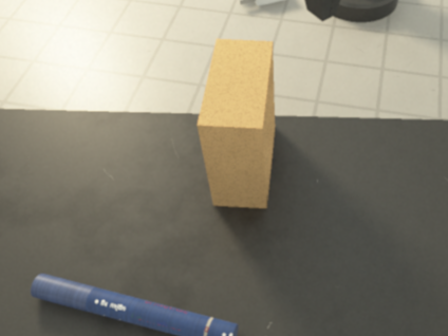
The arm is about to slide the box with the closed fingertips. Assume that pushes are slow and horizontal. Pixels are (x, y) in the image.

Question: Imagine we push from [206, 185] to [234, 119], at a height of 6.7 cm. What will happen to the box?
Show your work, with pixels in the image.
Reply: In the image, it goes mostly up.
The center of mass is at [242, 125]. Projected to the push's height, it's at [240, 107].
The push's line passes through the center of mass.
Pushing up, through the center of mass, slides it with almost no turn.
Answer: It slides along with almost no turn.
